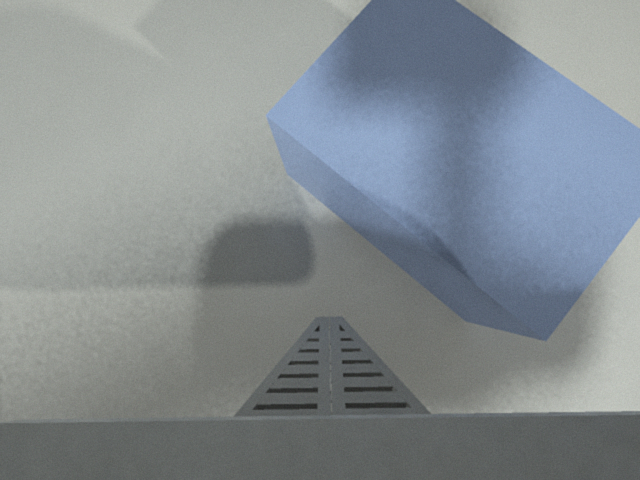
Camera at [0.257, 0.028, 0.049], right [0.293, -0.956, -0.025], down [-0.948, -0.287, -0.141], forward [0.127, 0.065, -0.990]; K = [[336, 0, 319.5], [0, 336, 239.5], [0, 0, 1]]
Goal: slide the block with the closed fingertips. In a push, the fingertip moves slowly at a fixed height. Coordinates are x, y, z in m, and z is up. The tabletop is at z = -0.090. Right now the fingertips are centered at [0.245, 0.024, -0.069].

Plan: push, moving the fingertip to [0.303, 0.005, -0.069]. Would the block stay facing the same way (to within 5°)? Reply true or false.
true

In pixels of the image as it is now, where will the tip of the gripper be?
[427, 182]

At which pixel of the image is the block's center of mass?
[439, 168]

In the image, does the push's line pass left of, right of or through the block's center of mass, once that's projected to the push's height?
Through it
